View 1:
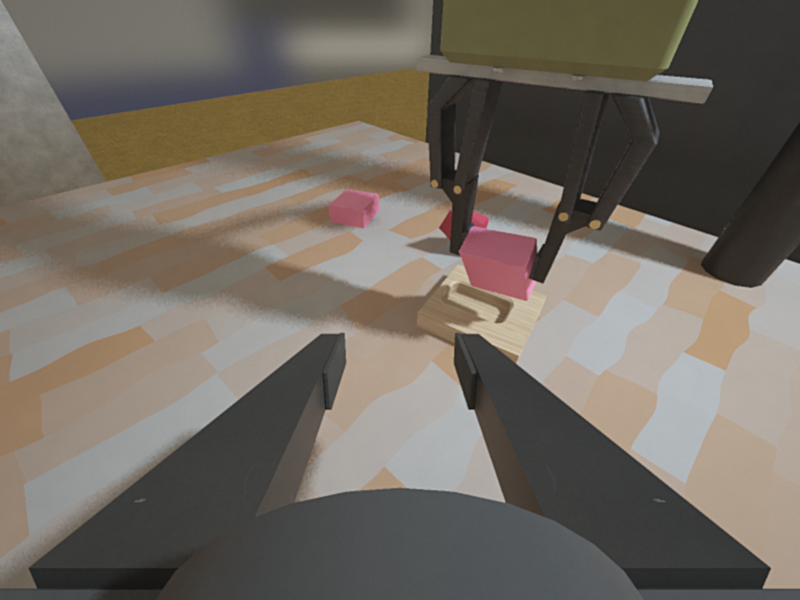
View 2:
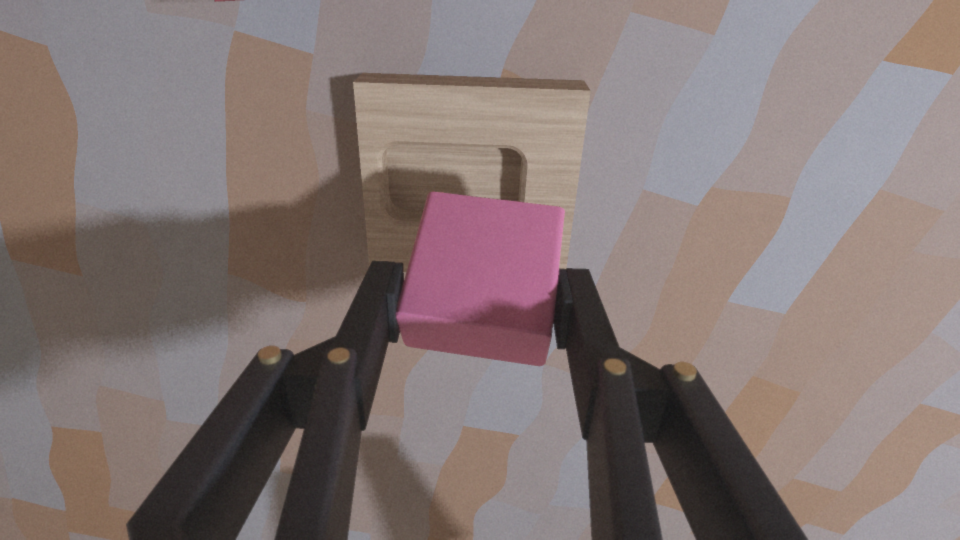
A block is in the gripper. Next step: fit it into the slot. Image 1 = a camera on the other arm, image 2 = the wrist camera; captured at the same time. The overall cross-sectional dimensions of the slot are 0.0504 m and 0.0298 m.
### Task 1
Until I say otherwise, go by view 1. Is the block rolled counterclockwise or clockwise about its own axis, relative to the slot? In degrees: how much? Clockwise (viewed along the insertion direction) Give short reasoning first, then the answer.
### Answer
Across its leading end, its midline runs from (476, 273) to (532, 288)
Matched to the slot, that would run from (476, 273) to (532, 288)
So it's rolled about 0°
=> 0°

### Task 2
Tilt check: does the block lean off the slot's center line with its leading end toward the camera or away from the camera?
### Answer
Away

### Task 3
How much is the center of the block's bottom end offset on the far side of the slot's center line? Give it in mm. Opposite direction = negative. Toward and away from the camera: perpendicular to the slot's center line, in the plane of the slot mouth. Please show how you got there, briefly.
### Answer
View 1: leading end at (503, 280), slot at (476, 300)
View 2: leading end at (495, 219), slot at (452, 187)
Let g be the gap along the axis, d the offset away from view 1's camera, and s the offset to the right in view 1
s ≈ 15.3 mm
In view 1 it looks 17.5 mm out along the axis: 0.76 g + 0.65 d - 0.02 s = 17.5
In view 2 it looks 7.8 mm out along the axis: 0.39 g - 0.86 d - 0.33 s = 7.8
Solving: g = 26.1 mm, d = -3.1 mm
=> -3.1

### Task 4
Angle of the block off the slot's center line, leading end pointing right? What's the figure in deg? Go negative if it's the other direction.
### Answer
13

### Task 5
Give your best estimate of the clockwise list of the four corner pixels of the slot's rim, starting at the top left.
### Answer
(455, 279), (514, 301), (501, 324), (439, 299)

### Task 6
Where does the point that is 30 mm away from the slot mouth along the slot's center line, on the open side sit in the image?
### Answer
(483, 269)

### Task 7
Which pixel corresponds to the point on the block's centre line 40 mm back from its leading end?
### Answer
(497, 248)

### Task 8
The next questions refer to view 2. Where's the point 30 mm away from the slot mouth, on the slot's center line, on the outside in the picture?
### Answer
(445, 224)

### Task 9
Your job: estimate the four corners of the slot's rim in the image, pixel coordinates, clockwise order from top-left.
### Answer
(380, 144), (524, 150), (518, 226), (385, 221)

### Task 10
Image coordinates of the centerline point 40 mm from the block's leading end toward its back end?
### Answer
(474, 330)

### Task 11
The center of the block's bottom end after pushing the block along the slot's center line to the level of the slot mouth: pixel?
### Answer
(494, 188)

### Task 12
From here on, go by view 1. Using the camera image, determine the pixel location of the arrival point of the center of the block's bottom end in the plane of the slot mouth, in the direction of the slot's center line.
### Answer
(496, 307)

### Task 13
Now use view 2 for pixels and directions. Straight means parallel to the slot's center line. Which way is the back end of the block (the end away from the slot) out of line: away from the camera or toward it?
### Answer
Away from the camera

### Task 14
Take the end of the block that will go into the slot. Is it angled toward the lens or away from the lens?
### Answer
Toward the lens

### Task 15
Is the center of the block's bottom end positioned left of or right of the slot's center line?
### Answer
Right
